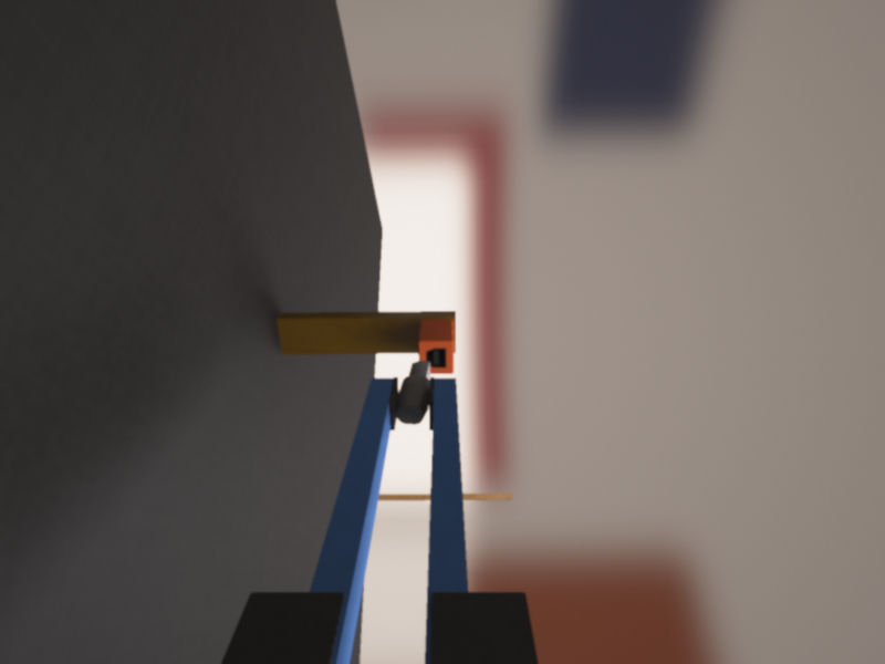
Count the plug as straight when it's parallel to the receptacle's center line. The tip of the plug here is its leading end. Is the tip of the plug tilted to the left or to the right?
The tip is tilted to the right.
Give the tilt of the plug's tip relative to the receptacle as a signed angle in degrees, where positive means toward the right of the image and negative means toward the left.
+5°
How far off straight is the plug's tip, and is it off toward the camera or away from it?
5°, toward the camera
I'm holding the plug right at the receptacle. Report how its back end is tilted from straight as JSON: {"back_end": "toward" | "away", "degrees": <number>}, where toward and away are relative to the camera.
{"back_end": "away", "degrees": 5}
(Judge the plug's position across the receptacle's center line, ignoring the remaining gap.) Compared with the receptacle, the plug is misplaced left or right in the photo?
Left
